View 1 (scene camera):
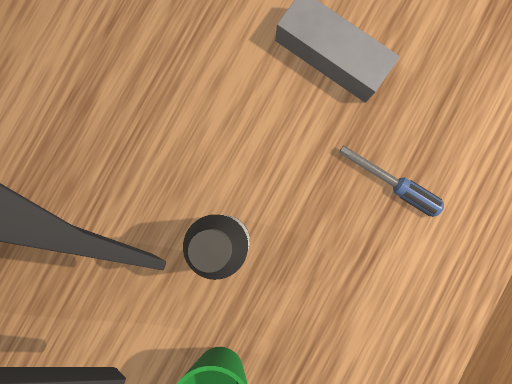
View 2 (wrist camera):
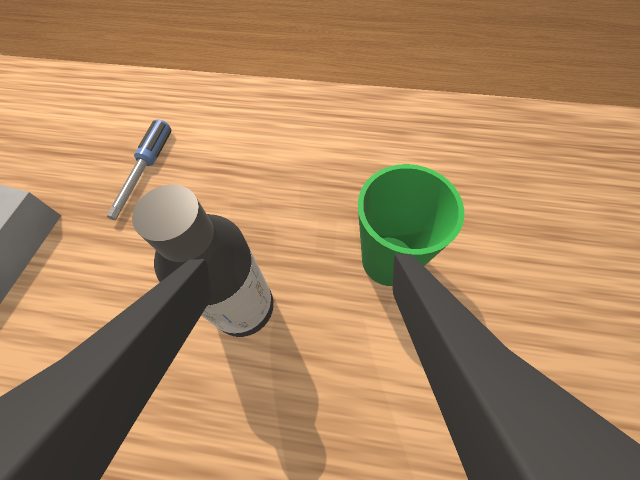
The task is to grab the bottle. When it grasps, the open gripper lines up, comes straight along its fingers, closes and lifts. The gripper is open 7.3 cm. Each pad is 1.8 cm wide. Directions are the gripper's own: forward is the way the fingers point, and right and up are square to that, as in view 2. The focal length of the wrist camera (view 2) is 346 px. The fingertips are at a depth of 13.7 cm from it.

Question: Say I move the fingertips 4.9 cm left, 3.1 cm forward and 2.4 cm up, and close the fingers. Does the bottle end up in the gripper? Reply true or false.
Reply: true
